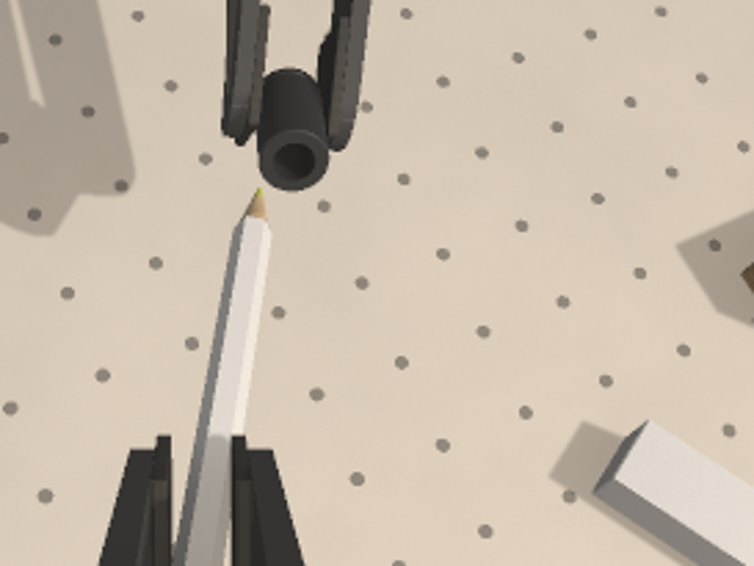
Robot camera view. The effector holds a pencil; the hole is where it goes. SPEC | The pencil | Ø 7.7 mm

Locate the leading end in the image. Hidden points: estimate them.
(259, 189)
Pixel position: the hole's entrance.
(294, 162)
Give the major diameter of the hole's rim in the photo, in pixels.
44 px
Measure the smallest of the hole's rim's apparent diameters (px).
37 px
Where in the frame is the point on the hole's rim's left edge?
(272, 164)
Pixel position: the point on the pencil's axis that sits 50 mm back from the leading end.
(232, 355)
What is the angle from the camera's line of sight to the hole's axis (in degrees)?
34°
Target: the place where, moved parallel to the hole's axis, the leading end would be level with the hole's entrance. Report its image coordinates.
(258, 165)
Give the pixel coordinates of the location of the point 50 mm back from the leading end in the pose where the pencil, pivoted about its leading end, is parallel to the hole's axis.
(271, 354)
